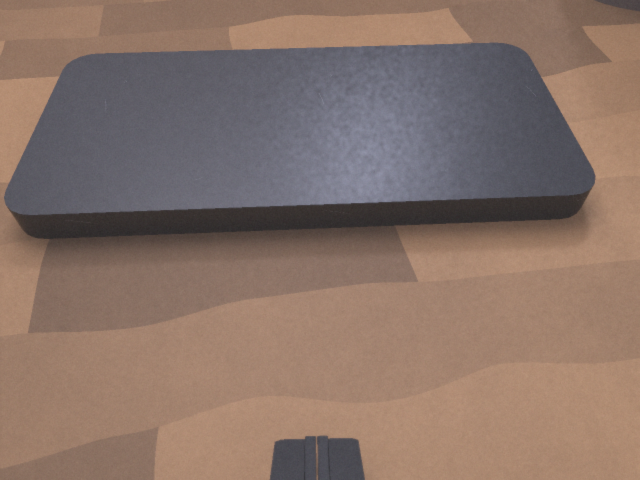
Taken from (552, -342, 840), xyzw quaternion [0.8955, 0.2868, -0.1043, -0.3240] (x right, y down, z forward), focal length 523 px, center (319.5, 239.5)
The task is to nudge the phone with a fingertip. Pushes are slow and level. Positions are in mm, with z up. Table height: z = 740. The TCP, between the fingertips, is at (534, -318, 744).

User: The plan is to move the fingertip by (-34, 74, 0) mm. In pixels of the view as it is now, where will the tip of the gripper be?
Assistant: (373, 154)

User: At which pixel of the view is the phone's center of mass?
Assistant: (302, 127)

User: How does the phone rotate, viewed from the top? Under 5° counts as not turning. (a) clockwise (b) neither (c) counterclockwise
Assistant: c
